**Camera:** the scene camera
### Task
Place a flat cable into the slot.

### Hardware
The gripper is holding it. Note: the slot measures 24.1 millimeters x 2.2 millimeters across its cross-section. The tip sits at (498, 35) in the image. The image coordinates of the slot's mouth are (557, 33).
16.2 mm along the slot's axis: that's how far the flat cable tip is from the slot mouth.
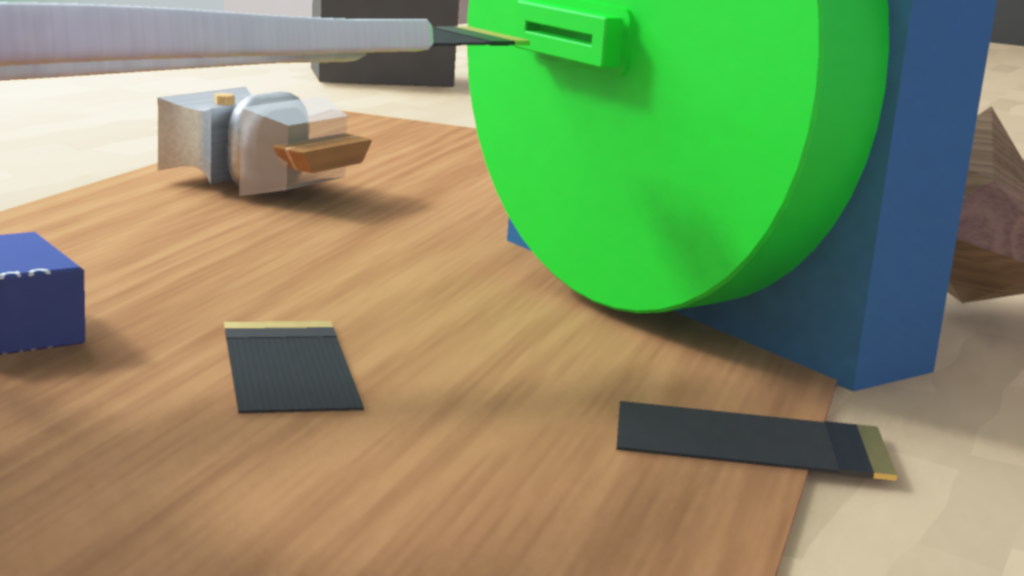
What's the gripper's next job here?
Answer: It's lined up and straight, so guide it straight in.
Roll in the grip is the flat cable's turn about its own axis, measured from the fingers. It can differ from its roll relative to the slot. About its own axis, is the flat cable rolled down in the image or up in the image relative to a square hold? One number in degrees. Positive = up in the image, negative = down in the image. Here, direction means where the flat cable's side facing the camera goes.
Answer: -13
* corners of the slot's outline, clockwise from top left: (525, 21), (591, 35), (590, 45), (525, 30)
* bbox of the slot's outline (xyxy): [525, 21, 591, 45]
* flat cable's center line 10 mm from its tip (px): (460, 36)
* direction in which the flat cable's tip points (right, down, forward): [0.80, -0.12, 0.59]
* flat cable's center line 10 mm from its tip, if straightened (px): (460, 36)
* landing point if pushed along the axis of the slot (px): (556, 34)
